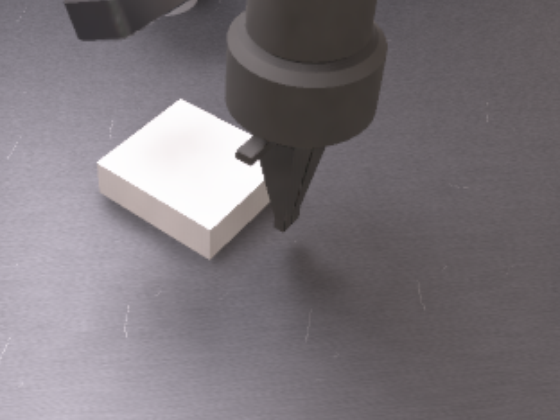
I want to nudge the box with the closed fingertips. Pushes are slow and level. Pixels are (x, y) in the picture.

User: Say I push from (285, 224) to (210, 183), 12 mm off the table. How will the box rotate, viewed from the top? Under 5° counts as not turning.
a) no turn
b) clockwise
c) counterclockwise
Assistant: a
